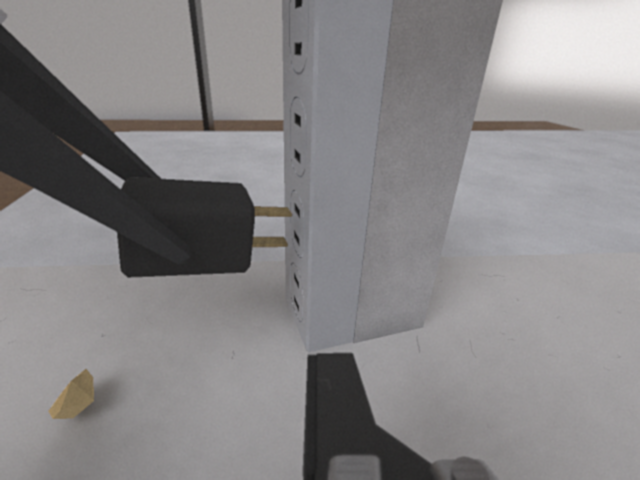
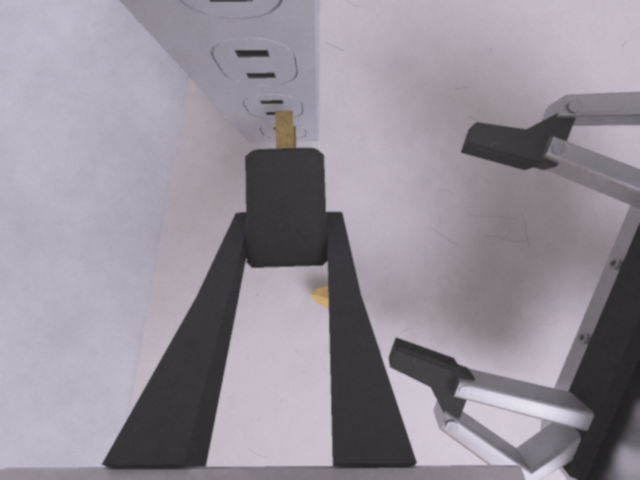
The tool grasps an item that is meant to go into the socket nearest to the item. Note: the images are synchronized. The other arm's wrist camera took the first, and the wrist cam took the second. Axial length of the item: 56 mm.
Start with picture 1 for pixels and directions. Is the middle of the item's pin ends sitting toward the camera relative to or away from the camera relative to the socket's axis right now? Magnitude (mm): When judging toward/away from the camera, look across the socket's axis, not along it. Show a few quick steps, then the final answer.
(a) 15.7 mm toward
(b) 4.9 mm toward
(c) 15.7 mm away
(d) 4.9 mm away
Picture 1: tip at (288, 227), socket at (296, 224)
Picture 2: tip at (286, 119), socket at (274, 108)
Let g be the gap along the axis, d the offset away from picture 1's camera, and s the offset downward in picture 1
s ≈ 0.7 mm
In picture 1 it looks 3.4 mm out along the axis: 0.97 g + 0.24 d = 3.4
In picture 2 it looks 4.4 mm across the axis (right is positive): -0.82 d + 0.57 s = 4.4
Solving: g = 4.7 mm, d = -4.9 mm
=> b

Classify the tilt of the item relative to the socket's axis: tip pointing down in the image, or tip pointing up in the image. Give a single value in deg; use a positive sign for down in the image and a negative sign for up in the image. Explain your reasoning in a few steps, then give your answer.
Tip at (288, 227)
30 mm back along its center line: (207, 226)
If it were straight, that would be at (207, 236)
The difference has a component of 9.7 px up in the image
At about 2.79 px/mm, that's 9.7 / 2.79 = 3.5 mm
Its rear end leans asin(3.5 / 30) = 7° that way, so its tip points down in the image
=> 7

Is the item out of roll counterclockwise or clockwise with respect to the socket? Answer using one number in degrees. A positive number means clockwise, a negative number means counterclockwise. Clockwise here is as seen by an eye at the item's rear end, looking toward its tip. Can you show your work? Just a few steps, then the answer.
Across its tip, its midline runs from (285, 243) to (290, 210)
Matched to the socket, that would run from (285, 243) to (290, 210)
So it's rolled about 0°
=> 0

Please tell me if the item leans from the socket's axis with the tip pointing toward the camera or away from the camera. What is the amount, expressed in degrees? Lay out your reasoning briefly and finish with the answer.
If it were straight, the item would be seen about 78° from end-on
It's seen about 73° from end-on
Its rear end leans 78 - 73 = 5° toward the camera, so its tip points away from the camera
=> Away, 5°
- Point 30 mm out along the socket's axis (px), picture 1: (220, 232)
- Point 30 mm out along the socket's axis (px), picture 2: (276, 186)
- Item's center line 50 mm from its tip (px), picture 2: (289, 250)
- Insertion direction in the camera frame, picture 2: [-0.01, -1.00, -0.06]
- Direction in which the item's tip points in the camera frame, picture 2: [-0.03, -1.00, 0.08]
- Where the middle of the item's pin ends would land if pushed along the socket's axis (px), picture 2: (285, 106)
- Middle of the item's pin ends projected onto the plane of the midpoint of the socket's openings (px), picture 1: (300, 225)
